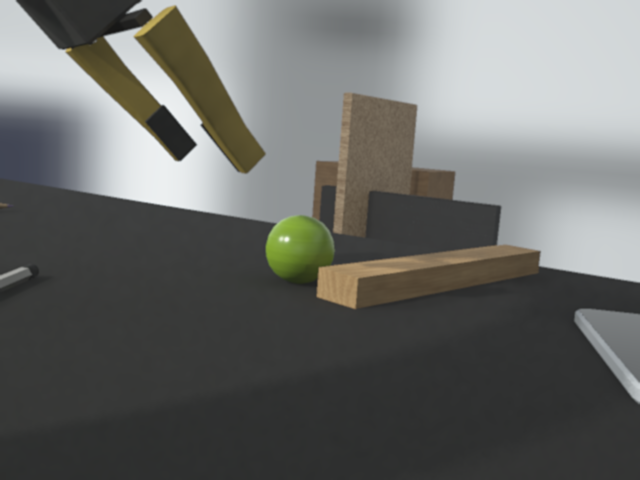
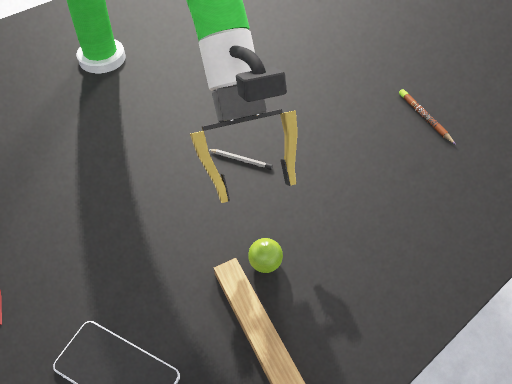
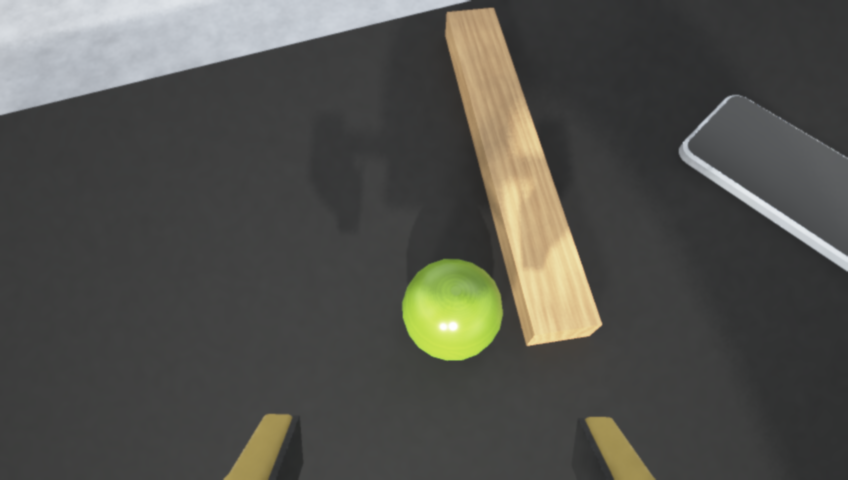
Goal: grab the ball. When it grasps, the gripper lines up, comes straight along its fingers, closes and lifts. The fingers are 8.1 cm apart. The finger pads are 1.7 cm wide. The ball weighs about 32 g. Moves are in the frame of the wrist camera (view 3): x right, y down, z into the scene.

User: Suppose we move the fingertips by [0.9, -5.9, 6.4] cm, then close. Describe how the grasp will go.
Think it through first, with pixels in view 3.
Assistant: Open fingertips: [361, 240] and [548, 243]
Their height above the table: 5.2 cm
Way in: clear.
Between the pads: nothing. They close 0.4 cm to the side of it.
Answer: The fingers miss it, and close on air.

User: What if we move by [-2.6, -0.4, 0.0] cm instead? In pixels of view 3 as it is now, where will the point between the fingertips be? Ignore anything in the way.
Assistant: [350, 425]

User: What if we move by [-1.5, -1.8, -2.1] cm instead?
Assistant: [381, 406]

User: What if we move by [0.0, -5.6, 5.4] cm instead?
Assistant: [434, 248]
